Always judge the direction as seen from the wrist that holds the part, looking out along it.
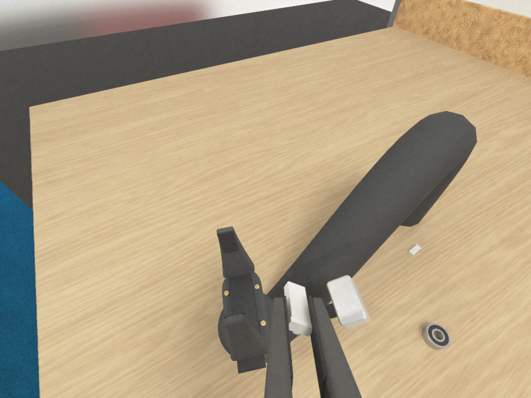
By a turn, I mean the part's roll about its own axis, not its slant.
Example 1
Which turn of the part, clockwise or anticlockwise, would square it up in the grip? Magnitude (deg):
25.9 degrees anticlockwise
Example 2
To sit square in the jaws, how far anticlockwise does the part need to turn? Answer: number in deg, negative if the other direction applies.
+25.9
